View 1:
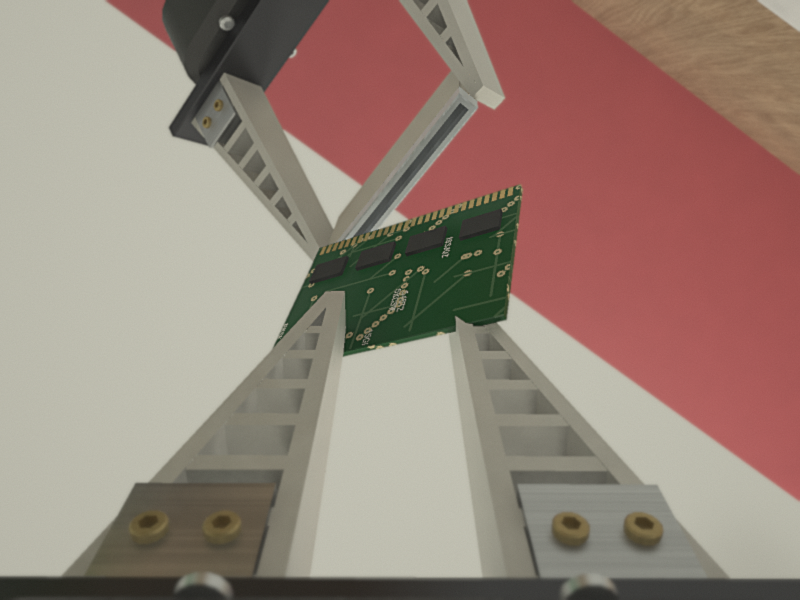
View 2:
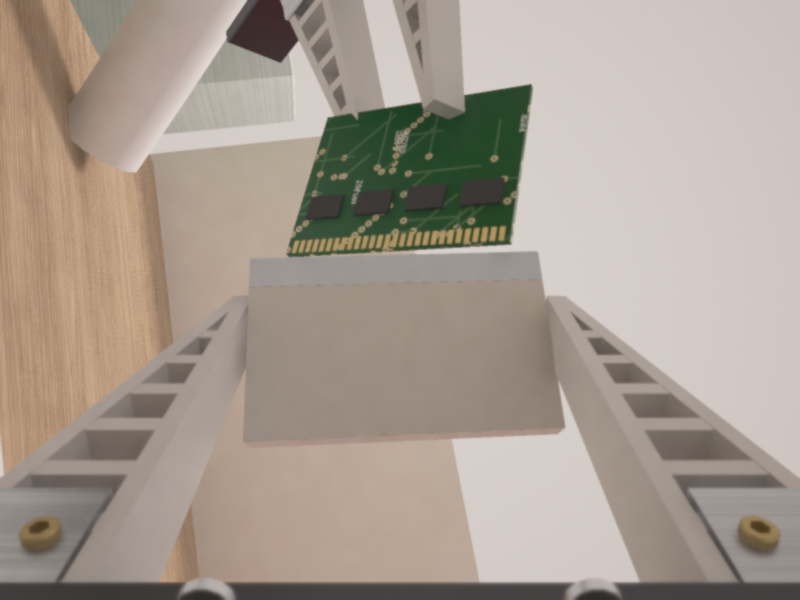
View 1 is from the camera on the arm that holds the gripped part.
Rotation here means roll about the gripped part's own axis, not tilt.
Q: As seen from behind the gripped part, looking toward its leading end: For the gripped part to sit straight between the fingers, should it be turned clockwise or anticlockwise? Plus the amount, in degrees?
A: 28° clockwise
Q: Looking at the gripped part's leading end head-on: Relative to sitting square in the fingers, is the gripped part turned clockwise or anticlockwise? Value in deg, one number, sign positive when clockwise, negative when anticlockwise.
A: +28
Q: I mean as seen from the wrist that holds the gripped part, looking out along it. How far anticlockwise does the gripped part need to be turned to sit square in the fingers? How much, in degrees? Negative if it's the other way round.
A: -28
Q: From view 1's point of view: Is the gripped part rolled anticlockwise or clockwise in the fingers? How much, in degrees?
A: 28° anticlockwise
